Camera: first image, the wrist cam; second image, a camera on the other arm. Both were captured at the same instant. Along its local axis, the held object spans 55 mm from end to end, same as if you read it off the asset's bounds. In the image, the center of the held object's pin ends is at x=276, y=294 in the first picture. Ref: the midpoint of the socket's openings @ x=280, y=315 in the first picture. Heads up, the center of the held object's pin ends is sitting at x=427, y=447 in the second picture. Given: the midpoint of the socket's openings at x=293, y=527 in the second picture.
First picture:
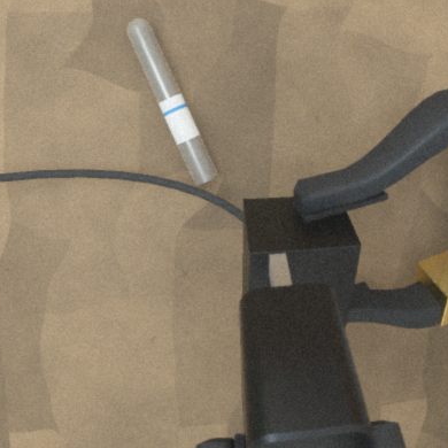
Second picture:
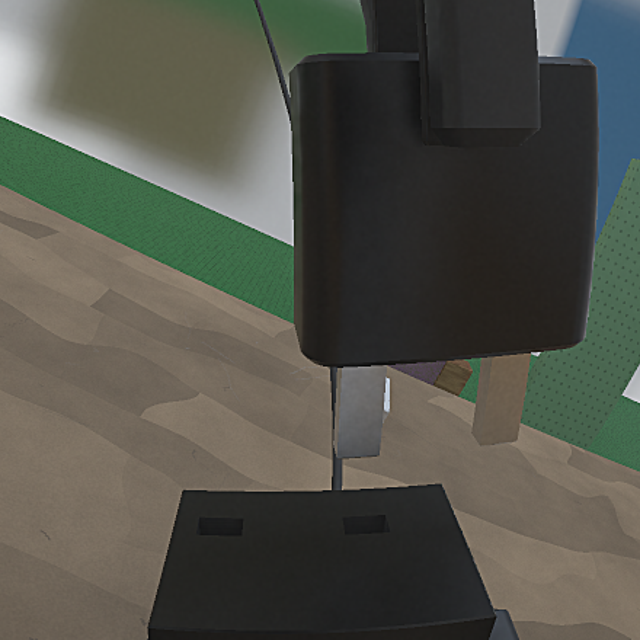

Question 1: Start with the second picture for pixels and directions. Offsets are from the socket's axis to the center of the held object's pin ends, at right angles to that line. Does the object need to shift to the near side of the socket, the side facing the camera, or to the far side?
near
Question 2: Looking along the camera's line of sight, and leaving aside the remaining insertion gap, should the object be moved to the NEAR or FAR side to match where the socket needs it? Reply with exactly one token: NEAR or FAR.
NEAR
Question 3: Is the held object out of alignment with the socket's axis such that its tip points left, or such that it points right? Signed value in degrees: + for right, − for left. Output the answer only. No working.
0
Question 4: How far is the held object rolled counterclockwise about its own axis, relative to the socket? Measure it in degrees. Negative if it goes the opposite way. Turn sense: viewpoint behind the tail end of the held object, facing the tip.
2
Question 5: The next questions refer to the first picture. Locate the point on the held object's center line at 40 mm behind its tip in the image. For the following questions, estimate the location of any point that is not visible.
x=295, y=421
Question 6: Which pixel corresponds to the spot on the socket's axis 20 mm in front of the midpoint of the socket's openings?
x=288, y=364
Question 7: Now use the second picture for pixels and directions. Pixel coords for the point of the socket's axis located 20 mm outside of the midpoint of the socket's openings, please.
x=298, y=412
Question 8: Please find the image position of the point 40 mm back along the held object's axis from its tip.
x=445, y=176
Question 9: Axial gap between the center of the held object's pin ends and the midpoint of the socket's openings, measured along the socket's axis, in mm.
11 mm
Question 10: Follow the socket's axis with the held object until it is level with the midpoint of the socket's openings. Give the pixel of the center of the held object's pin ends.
x=418, y=507
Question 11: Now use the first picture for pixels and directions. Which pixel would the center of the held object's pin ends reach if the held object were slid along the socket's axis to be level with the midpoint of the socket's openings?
x=272, y=267
